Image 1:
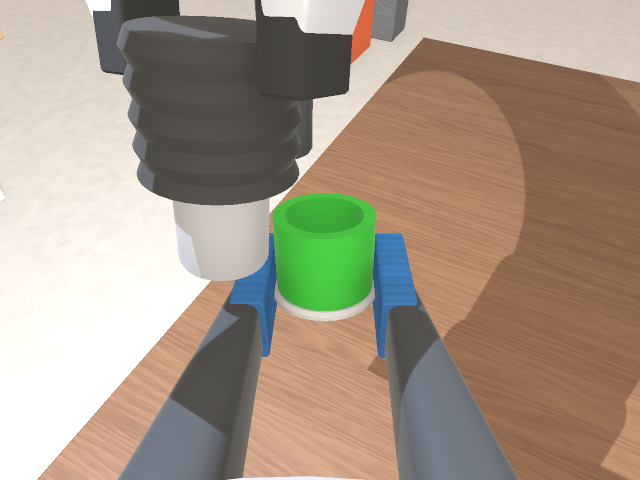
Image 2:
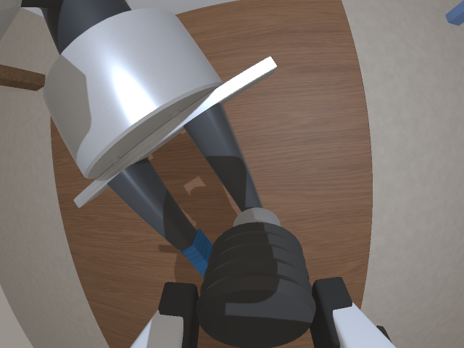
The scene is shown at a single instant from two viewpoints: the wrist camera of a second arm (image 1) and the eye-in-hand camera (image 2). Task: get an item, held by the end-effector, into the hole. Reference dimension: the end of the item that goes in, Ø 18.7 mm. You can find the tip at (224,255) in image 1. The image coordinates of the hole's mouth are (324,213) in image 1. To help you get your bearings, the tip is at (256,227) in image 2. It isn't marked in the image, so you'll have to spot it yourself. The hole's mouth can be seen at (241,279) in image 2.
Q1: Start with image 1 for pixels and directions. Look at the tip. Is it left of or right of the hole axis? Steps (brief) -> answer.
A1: Tip at (224,255), hole at (324,213)
Gap along the axis ≈ 1.4 mm
Pushed straight in, it lands at (225,261)
Its miss has a component of 100.7 px left
Scale that way ≈ 4.24 px/mm
Offset = 100.7 / 4.24 = 23.8 mm
Answer: Left
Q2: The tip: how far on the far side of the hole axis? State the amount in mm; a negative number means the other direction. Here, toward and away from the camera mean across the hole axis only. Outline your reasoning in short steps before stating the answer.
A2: Image 1: tip at (224,255), hole at (324,213)
Image 2: tip at (256,227), hole at (241,279)
Let g be the gap along the axis, d the offset away from image 1's camera, and s the offset to the right in image 1
s ≈ -23.7 mm
In image 1 it looks -8.8 mm out along the axis: 0.9 g + 0.44 d + 0.05 s = -8.8
In image 2 it looks 6.9 mm across the axis (right is positive): 0.6 d - 0.8 s = 6.9
Solving: g = 1.4 mm, d = -20.1 mm
Answer: -20.1
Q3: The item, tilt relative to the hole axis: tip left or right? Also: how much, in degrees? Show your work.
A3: Tip at (224,255)
30 mm back along its center line: (218,116)
If it were straight, that would be at (205,114)
The difference has a component of 13.3 px right
At about 5.66 px/mm, that's 13.3 / 5.66 = 2.3 mm
Its rear end leans asin(2.3 / 30) = 4° that way, so its tip points left
Answer: Left, 4°
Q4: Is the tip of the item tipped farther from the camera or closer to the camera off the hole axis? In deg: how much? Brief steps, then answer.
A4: If it were straight, the item would be seen about 59° from end-on
It's seen about 56° from end-on
Its rear end leans 59 - 56 = 3° closer to the camera, so its tip points farther from the camera
Answer: Farther, 3°
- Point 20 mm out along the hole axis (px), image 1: (323,137)
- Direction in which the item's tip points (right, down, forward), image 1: [-0.07, 0.84, 0.53]
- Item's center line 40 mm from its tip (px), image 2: (255,310)
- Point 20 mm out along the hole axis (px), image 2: (243,313)
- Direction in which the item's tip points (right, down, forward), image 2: [0.09, -0.34, 0.94]
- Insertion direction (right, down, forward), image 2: [0.00, -0.33, 0.94]
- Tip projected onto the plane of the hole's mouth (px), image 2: (256,225)
